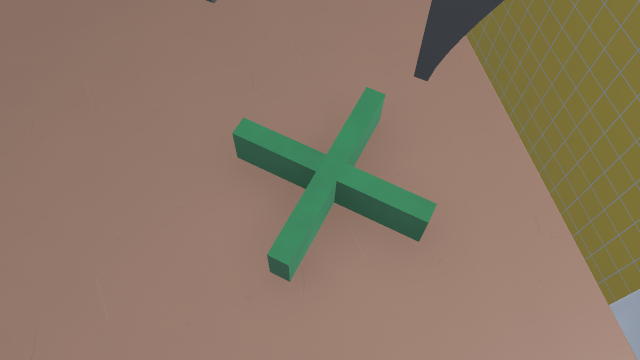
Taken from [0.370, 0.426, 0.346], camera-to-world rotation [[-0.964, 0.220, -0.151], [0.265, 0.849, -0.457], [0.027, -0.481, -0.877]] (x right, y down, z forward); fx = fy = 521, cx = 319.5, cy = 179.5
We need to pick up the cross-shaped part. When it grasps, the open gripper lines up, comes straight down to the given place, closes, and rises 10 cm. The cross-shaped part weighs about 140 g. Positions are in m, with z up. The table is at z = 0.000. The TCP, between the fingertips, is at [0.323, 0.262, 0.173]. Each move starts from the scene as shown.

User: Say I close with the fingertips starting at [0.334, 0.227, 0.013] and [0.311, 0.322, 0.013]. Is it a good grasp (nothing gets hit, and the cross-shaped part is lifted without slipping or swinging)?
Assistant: No.

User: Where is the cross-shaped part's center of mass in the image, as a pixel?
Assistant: [330, 179]

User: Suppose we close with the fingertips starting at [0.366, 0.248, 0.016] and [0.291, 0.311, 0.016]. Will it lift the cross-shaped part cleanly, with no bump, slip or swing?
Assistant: Yes.

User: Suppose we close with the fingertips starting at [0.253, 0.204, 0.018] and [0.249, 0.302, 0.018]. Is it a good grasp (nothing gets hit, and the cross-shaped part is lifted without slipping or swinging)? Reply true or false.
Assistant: false

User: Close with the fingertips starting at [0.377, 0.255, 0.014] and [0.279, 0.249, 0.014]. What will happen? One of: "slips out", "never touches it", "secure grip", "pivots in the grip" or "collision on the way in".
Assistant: secure grip

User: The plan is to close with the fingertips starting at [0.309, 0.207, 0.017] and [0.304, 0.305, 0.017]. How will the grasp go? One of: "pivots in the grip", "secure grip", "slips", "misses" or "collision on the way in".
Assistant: secure grip
